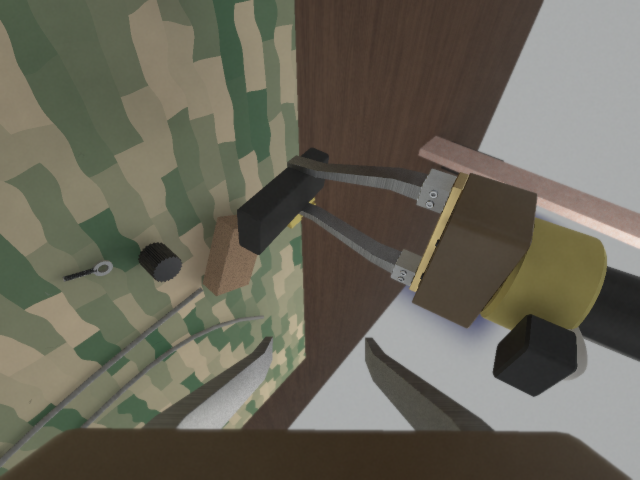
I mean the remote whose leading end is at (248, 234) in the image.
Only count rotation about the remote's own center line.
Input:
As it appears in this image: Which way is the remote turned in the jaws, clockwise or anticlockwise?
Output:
clockwise

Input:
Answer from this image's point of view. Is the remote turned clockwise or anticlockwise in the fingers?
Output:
clockwise
